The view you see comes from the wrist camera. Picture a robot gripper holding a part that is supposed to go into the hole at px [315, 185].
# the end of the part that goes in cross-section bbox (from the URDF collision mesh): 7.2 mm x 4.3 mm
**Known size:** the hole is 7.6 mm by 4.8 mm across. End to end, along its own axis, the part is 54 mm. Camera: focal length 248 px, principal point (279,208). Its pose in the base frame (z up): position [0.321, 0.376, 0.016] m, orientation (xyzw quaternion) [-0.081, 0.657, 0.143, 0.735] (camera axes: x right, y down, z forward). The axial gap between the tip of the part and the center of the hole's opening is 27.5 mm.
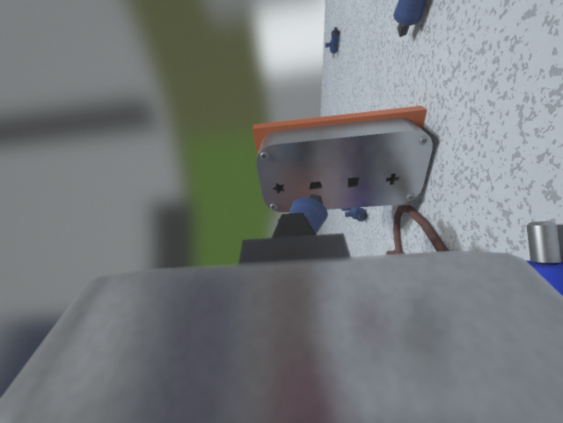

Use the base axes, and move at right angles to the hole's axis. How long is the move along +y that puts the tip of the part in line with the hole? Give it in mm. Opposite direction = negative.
10

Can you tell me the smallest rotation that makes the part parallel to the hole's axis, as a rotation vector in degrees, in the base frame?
[-7, -20, 2]

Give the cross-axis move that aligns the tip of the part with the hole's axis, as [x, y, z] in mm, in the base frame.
[3.4, 9.8, -1.0]

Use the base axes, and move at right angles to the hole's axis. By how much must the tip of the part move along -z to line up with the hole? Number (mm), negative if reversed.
1

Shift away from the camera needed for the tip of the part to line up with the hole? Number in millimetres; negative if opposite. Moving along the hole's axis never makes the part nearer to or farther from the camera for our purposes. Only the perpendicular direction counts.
10

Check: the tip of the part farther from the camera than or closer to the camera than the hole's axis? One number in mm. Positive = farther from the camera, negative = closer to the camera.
-10

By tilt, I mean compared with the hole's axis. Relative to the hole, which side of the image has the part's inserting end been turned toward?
Right

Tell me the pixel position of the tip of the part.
(316,198)

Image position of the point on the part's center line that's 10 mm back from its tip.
(309,211)

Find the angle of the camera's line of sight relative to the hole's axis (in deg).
32

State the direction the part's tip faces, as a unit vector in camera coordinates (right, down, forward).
[0.40, -0.62, 0.68]

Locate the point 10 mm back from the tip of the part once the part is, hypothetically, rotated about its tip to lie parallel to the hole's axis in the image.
(317,211)

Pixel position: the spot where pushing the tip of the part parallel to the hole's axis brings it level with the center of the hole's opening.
(313,169)
